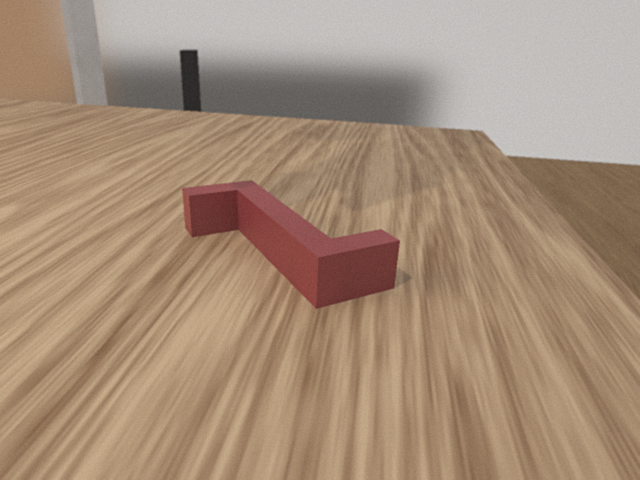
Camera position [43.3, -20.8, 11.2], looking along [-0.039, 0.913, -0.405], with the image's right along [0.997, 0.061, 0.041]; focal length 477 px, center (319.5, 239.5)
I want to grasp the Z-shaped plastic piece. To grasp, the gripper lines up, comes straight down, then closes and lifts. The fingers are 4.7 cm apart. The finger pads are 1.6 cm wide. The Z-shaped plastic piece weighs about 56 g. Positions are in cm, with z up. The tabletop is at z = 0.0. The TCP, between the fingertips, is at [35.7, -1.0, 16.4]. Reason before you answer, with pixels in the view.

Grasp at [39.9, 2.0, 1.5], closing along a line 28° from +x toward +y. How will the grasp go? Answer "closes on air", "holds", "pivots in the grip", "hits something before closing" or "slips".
Open fingertips: [228, 236] and [314, 225]
Their height above the table: 1.5 cm
Way in: clear.
The fingers overlap it by 1.1 cm from their tips.
Width at the pads: 1.5 cm
Once gripped, the pads press on it head-on.
Weight: about 56 g
Center of mass: [278, 233], 0.0 cm horizontally from the middle of where it's gripped
The pads can hold that.
Answer: holds
